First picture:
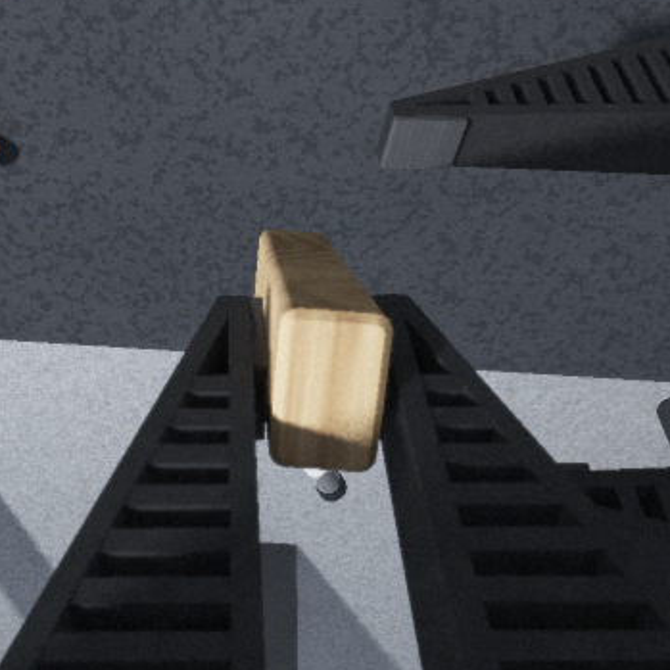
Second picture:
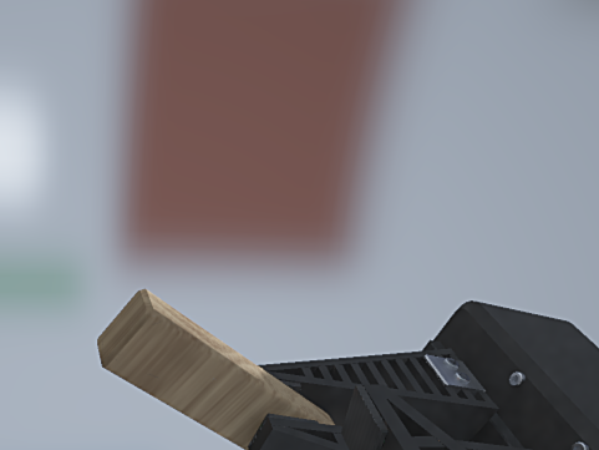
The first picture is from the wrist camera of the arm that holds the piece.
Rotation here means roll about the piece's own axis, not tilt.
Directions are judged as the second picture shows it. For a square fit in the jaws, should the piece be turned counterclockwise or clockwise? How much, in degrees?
4.8° clockwise
